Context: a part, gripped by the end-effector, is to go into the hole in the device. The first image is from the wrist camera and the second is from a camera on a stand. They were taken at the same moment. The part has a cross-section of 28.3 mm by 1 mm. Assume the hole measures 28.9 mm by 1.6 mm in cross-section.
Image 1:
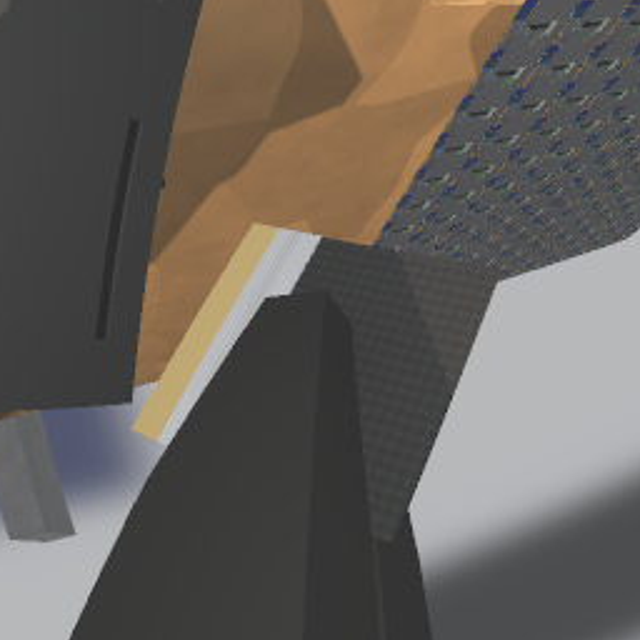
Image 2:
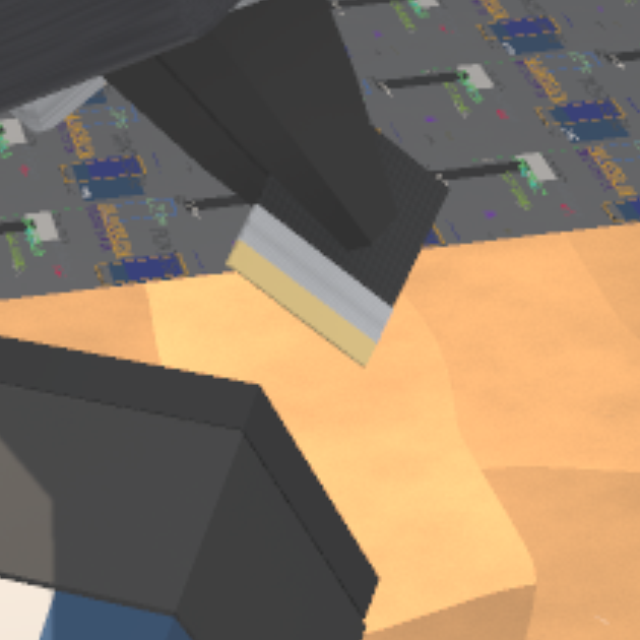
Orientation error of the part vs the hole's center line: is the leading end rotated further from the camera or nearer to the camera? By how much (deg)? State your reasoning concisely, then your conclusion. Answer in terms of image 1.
If it were straight, the part would be seen about 43° from end-on
It's seen about 48° from end-on
Its tail end leans 48 - 43 = 5° further from the camera, so its leading end points nearer to the camera
Answer: nearer, 5°
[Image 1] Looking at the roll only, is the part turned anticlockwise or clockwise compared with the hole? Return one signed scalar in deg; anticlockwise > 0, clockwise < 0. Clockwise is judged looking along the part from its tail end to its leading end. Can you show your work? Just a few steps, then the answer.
Across its leading end, its midline runs from x=135, y=429 to x=254, y=227
Matched to the hole, that would run from x=183, y=439 to x=215, y=199
So it's rolled about 34° clockwise
Answer: -34
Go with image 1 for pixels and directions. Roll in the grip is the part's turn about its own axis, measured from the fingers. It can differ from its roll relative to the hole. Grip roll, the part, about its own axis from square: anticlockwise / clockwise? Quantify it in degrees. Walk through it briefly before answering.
Across its leading end, its midline runs from x=135, y=429 to x=254, y=227
Square in the fingers, that would run from x=134, y=429 to x=254, y=227
So it's rolled about 0°
Answer: 0°
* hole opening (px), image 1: x=116, y=230
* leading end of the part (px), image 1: x=196, y=322
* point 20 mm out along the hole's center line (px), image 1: x=213, y=257
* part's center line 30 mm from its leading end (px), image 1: x=440, y=394
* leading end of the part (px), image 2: x=296, y=316
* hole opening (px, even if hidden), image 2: x=269, y=453
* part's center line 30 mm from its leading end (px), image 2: x=380, y=141
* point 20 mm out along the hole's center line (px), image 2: x=314, y=334
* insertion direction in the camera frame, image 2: [-0.35, 0.92, -0.18]
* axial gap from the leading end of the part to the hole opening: 18.8 mm
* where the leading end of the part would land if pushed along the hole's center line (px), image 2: x=253, y=429
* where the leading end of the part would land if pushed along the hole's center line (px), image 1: x=107, y=288
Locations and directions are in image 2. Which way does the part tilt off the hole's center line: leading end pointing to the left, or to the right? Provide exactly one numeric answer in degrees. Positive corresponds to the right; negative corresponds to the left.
-5
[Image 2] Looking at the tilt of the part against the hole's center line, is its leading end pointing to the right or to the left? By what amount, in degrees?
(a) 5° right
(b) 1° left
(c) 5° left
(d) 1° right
c
